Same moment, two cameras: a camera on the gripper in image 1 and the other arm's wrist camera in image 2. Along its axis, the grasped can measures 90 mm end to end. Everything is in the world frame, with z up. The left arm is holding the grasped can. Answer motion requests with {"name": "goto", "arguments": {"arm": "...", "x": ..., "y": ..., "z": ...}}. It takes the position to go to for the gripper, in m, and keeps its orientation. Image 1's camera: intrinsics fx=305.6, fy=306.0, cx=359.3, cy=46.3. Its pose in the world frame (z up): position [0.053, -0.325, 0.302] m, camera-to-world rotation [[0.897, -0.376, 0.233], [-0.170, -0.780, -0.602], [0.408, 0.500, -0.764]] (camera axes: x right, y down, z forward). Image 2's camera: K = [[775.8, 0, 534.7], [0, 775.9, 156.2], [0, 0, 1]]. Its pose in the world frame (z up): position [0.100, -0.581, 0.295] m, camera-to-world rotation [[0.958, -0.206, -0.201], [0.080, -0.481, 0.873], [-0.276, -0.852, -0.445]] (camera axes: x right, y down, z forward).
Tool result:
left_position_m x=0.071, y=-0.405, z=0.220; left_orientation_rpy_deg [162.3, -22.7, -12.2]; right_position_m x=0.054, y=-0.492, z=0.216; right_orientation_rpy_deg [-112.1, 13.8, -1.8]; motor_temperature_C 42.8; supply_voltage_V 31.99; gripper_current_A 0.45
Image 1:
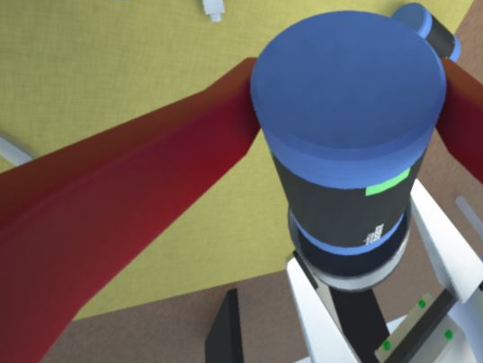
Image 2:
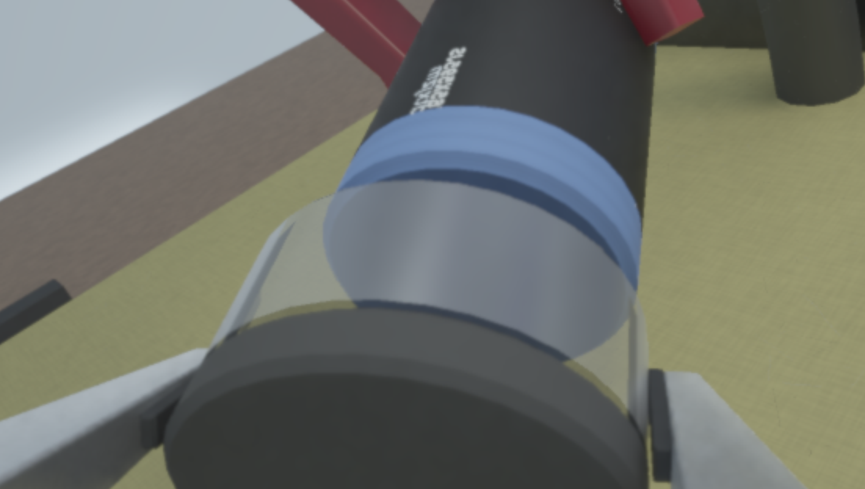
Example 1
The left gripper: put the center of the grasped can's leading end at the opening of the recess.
{"name": "goto", "arguments": {"arm": "left", "x": 0.068, "y": -0.418, "z": 0.220}}

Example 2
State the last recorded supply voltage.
31.99 V
